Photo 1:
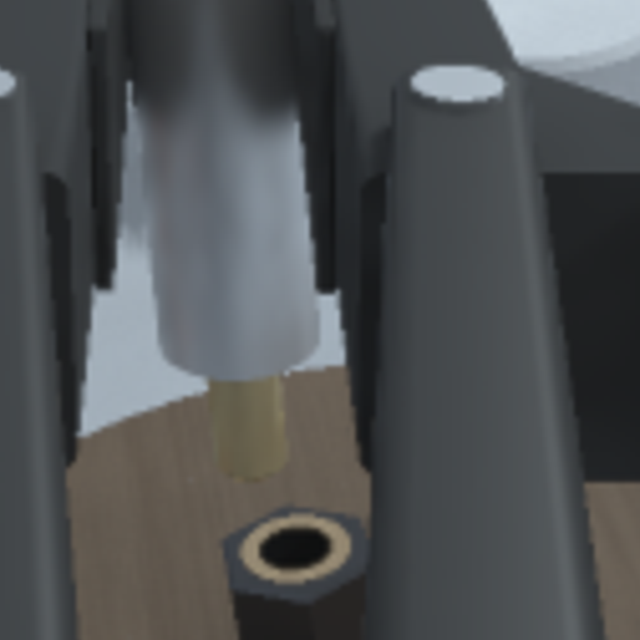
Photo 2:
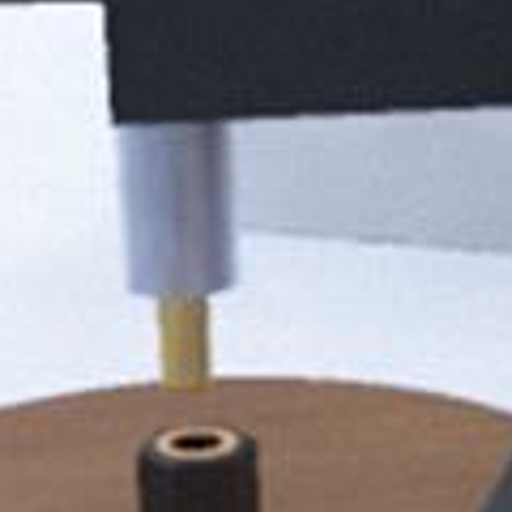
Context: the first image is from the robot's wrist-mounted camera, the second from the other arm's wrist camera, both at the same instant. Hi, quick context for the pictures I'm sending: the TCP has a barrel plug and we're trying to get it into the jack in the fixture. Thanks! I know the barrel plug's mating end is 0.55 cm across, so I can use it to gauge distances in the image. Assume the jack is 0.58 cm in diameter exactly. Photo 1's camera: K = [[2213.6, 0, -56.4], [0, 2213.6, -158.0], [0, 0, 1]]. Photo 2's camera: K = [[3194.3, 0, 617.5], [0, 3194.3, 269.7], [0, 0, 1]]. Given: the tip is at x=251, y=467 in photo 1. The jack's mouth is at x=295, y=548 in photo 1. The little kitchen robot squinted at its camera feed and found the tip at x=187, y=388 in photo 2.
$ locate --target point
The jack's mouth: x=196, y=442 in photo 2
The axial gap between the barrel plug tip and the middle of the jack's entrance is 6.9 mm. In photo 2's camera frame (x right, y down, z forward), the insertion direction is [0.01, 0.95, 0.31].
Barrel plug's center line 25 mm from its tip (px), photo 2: x=174, y=149
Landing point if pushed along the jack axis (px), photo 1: x=265, y=546
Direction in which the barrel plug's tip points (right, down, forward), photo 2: [0.02, 0.97, 0.25]
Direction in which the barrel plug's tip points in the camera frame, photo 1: [0.12, 0.95, 0.28]
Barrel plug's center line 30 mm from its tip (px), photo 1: x=217, y=103

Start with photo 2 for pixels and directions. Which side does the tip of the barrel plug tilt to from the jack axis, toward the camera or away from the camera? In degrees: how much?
Toward, 4 degrees

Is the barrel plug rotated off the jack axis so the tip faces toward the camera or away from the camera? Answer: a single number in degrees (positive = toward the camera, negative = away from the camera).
+4

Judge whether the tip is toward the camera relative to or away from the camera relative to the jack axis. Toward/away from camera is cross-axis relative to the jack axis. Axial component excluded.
Toward

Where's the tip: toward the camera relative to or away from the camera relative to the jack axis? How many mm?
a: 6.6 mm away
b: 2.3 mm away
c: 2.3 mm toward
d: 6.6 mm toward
c
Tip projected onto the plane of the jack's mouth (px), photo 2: x=190, y=451
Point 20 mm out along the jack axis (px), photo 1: x=256, y=315

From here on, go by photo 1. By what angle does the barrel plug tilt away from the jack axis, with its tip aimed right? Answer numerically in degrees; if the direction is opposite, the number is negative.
-4
